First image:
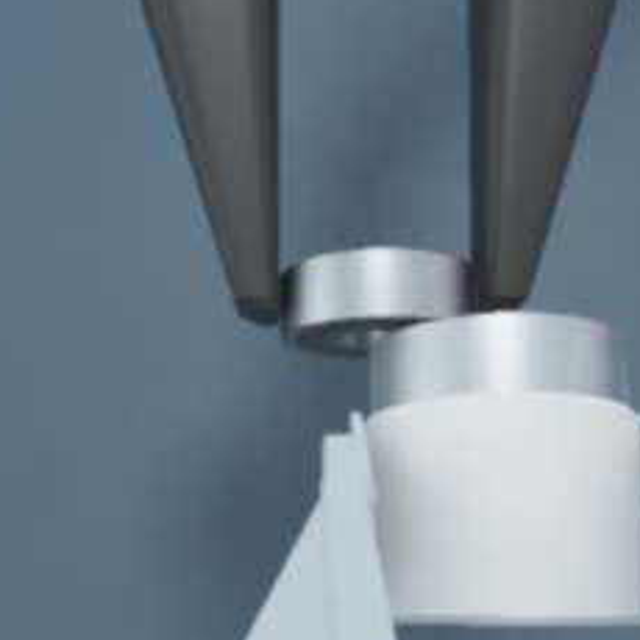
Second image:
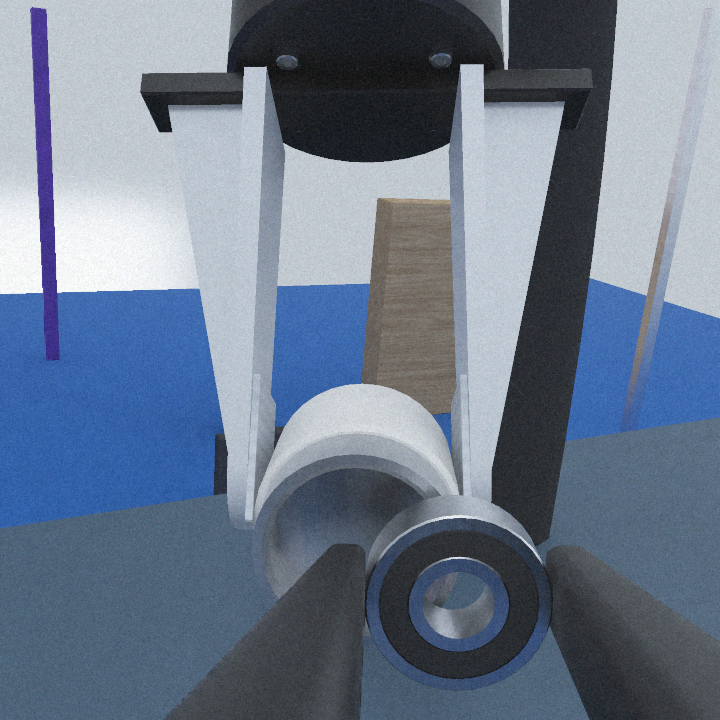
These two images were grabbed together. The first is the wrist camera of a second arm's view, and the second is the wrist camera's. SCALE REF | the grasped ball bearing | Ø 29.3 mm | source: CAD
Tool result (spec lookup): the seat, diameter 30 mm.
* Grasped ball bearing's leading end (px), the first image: (377, 339)
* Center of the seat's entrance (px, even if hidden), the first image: (493, 351)
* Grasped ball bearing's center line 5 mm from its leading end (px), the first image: (377, 306)
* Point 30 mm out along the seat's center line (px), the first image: (487, 156)
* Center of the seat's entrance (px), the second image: (355, 553)
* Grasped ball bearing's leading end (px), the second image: (452, 578)
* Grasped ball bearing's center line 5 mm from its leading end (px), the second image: (455, 592)
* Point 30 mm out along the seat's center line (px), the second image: (347, 661)
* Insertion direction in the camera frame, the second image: [0.03, -0.24, 0.97]
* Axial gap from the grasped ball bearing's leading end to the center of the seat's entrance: 2.7 mm
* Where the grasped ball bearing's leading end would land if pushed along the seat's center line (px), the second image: (451, 570)
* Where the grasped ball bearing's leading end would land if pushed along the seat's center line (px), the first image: (378, 357)

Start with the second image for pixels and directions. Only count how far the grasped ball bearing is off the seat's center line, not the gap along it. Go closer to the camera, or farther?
Closer.

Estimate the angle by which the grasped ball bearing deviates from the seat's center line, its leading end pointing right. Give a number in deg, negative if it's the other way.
-1

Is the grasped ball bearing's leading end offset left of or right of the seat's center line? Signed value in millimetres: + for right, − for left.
16.1
